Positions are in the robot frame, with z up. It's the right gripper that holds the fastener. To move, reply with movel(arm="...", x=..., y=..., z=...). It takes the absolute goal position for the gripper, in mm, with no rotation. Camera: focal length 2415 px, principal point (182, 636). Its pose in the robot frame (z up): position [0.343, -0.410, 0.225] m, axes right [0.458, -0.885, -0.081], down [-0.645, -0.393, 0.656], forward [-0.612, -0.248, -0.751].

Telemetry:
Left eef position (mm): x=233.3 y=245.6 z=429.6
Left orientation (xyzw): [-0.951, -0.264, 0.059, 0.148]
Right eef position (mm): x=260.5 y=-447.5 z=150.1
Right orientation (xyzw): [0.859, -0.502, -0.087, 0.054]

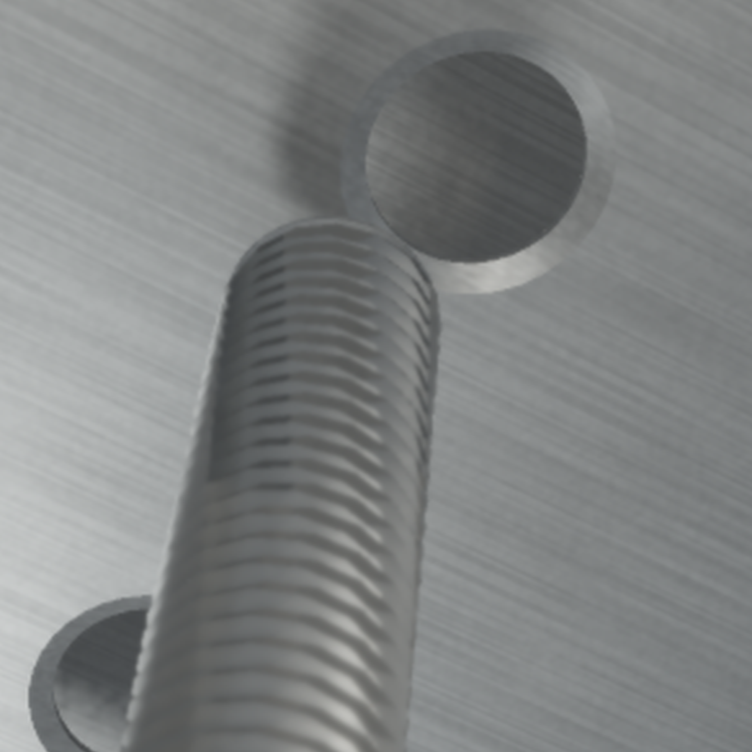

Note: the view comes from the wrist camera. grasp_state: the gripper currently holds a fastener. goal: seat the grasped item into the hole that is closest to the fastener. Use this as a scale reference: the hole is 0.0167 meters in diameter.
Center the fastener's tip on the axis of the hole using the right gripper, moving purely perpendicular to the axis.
movel(arm="right", x=271.4, y=-454.7, z=147.9)

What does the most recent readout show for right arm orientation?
[0.859, -0.502, -0.087, 0.054]
